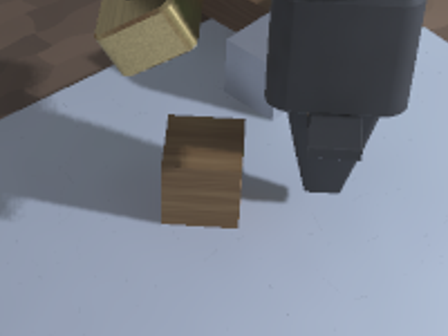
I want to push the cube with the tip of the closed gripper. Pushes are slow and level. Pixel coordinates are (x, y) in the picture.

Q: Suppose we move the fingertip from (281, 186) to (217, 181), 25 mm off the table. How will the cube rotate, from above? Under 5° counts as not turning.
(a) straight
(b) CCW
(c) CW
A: c
